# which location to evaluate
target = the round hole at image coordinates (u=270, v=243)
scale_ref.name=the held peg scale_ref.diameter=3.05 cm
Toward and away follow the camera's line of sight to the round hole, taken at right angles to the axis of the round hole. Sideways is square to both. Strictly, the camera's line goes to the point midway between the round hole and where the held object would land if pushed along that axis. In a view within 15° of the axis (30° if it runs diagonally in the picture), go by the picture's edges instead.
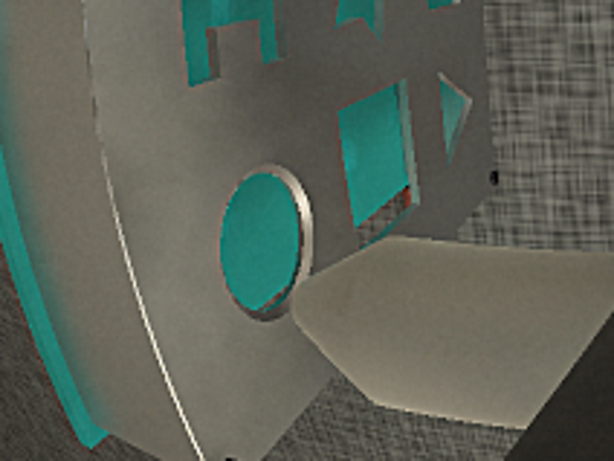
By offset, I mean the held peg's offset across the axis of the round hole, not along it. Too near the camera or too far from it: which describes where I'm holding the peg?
Too near the camera.
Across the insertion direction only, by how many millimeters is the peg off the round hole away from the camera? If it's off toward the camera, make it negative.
-21.1 mm
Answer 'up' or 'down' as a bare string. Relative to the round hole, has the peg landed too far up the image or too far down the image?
down
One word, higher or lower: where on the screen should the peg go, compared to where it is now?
higher
